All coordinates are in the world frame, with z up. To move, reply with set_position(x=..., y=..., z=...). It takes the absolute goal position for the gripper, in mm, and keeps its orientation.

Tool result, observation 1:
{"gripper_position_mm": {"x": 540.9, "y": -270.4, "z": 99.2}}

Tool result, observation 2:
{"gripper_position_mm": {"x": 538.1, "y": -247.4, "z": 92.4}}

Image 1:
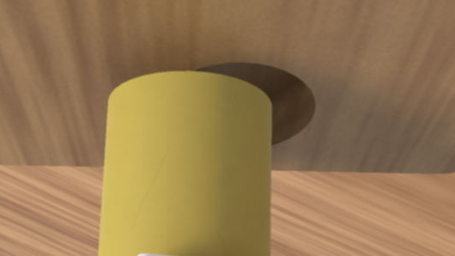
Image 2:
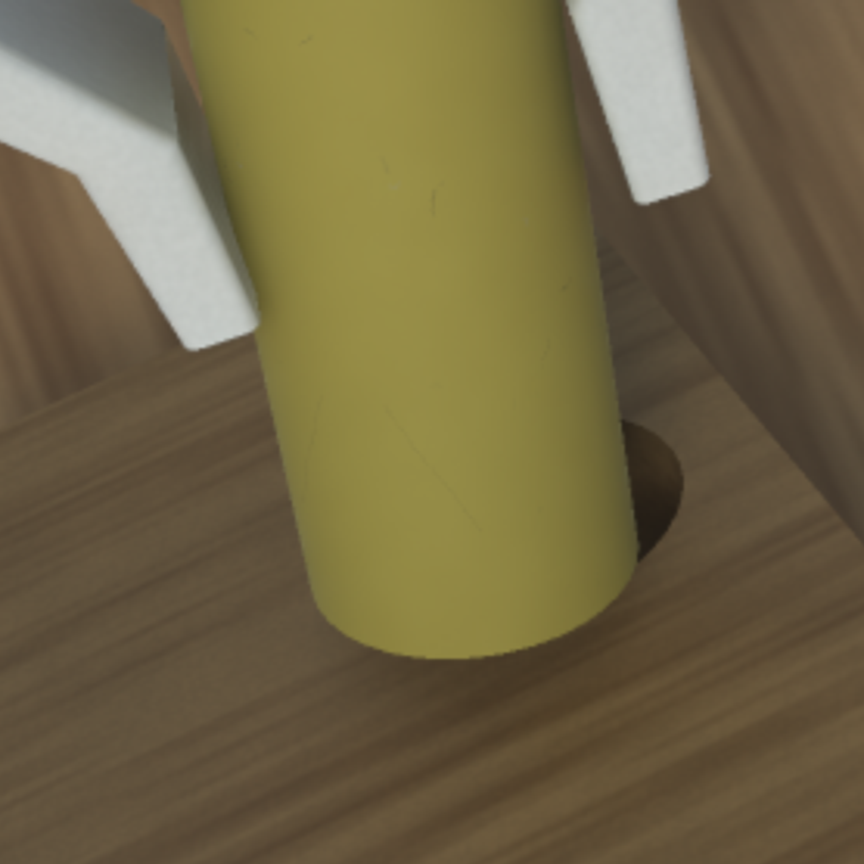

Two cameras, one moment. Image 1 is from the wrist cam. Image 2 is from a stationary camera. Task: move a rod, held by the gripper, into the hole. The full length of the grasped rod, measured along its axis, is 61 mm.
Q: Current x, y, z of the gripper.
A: {"x": 538.1, "y": -247.4, "z": 92.4}

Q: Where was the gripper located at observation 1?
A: {"x": 540.9, "y": -270.4, "z": 99.2}
